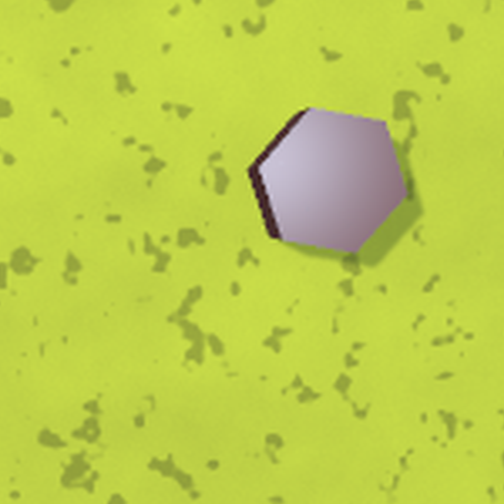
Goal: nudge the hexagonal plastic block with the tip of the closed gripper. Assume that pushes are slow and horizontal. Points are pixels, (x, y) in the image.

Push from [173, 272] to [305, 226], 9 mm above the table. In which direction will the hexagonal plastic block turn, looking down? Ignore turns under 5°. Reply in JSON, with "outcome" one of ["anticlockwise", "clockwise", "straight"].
{"outcome": "anticlockwise"}
